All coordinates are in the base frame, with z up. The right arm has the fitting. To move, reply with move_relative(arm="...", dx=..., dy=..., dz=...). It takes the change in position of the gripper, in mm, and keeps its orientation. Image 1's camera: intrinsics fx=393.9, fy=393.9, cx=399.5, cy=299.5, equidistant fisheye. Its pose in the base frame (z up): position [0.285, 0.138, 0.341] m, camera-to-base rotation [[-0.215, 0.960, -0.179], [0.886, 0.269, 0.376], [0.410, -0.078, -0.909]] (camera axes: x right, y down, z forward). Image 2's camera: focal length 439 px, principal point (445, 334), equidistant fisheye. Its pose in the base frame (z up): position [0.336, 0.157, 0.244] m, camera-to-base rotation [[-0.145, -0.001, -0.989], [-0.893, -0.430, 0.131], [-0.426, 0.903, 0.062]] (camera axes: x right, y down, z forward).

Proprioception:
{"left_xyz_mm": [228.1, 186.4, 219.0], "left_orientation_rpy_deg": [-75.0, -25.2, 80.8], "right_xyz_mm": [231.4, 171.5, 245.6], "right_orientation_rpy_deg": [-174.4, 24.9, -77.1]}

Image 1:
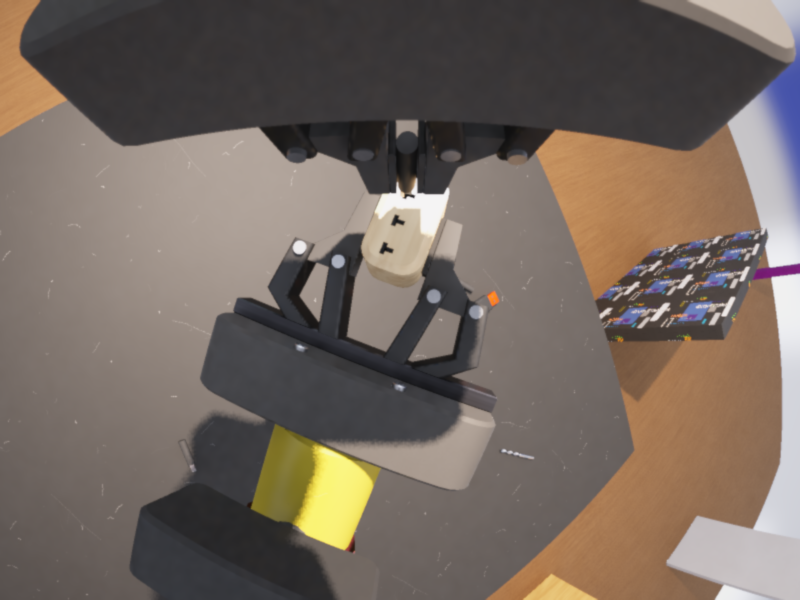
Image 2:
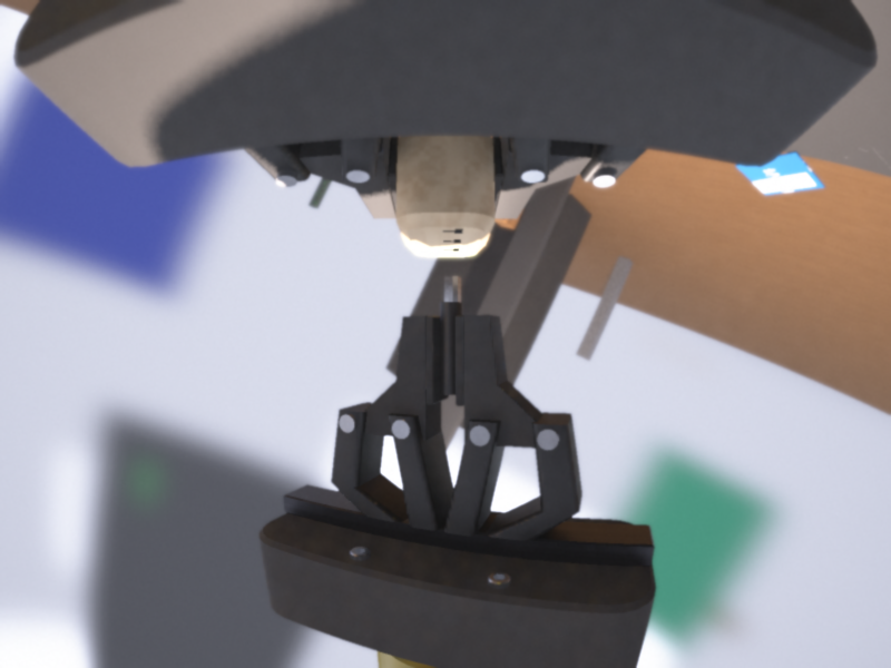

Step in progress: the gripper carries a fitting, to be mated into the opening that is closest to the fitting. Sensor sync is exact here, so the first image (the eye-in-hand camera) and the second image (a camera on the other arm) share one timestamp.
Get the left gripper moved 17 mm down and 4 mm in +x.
move_relative(arm="left", dx=4.0, dy=0.0, dz=-17.0)

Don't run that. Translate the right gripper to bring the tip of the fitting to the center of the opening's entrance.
move_relative(arm="right", dx=-2.7, dy=3.6, dz=-6.3)
